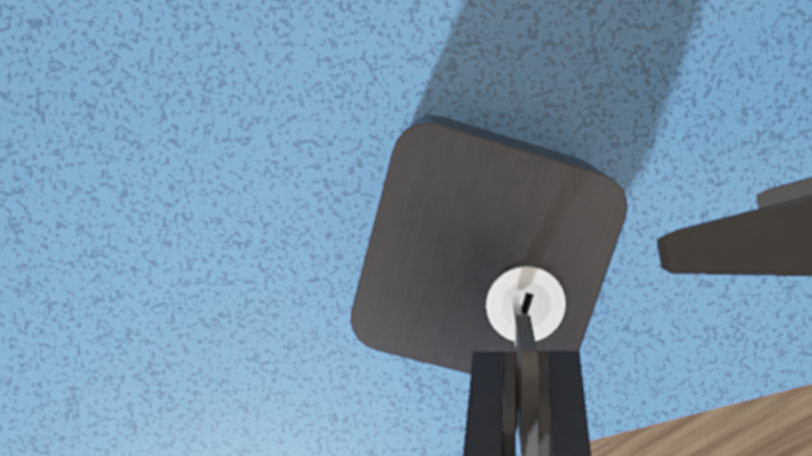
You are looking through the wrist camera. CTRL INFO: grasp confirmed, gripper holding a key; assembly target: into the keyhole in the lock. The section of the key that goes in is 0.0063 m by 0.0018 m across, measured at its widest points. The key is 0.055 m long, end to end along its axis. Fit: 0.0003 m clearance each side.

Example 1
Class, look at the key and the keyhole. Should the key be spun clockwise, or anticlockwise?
clockwise
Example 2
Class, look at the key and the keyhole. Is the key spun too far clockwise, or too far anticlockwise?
anticlockwise
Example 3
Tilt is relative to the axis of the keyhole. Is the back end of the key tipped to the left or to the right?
left
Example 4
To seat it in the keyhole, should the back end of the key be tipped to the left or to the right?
right
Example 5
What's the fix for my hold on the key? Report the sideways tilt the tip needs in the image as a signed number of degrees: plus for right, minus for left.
-2.0°
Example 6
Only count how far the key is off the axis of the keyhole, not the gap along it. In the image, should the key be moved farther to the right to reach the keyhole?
Yes
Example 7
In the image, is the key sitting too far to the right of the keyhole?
No
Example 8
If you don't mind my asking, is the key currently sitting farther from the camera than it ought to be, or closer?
closer
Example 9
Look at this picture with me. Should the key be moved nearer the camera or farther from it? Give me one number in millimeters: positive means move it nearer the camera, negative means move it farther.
-2 mm
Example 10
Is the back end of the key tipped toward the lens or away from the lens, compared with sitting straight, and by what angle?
Away from the lens, 2.8°
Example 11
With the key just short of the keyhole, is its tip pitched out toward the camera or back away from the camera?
Out toward the camera
